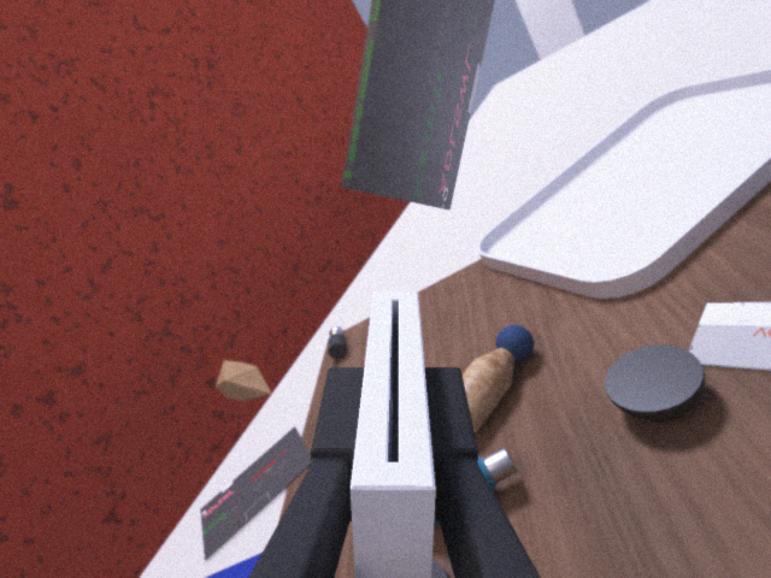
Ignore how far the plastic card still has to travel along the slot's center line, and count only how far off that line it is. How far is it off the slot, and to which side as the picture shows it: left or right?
3.2 mm to the right
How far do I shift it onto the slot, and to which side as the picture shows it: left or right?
3.2 mm to the left
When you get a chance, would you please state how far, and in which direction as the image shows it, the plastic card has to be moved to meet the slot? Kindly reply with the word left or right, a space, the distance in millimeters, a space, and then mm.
left 3.2 mm
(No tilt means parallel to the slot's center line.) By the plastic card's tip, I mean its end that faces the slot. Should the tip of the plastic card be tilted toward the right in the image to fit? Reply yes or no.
yes
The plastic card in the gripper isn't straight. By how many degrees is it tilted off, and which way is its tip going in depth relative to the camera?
13°, tip toward the camera
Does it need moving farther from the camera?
Yes.
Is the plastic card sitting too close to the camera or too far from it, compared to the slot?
Too close
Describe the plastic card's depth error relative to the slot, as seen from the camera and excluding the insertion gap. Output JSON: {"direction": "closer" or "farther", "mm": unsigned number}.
{"direction": "closer", "mm": 5.7}
